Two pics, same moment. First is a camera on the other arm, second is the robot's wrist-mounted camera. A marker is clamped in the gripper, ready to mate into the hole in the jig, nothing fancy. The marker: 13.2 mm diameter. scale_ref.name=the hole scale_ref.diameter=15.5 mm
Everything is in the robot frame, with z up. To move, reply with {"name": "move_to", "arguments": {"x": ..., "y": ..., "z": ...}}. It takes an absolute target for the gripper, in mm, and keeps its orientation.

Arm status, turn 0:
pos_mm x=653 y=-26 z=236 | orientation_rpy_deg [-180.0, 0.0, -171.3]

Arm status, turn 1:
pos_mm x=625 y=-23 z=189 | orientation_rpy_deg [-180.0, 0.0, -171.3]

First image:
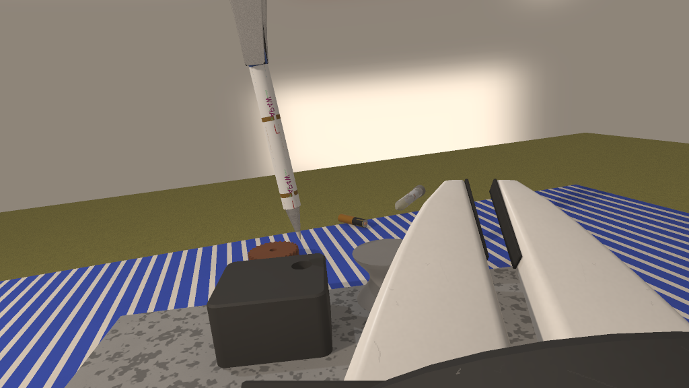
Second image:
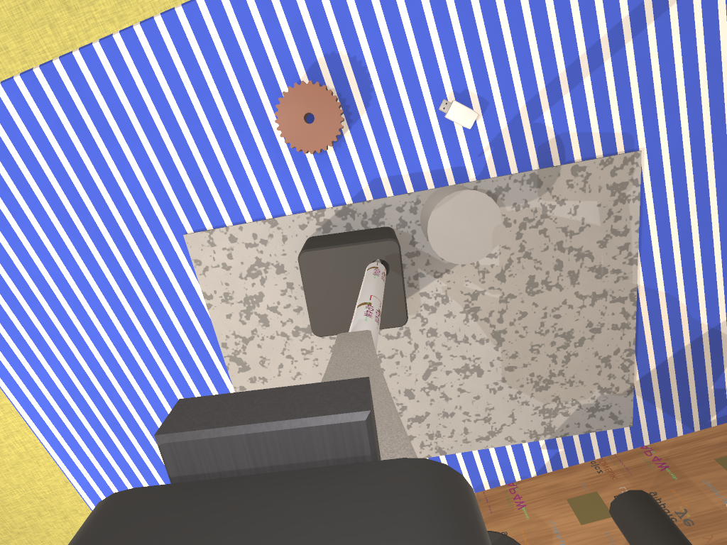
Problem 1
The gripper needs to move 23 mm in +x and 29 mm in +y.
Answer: {"name": "move_to", "arguments": {"x": 648, "y": 6, "z": 189}}

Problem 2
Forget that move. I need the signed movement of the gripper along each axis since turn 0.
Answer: x=-28 y=3 z=-47
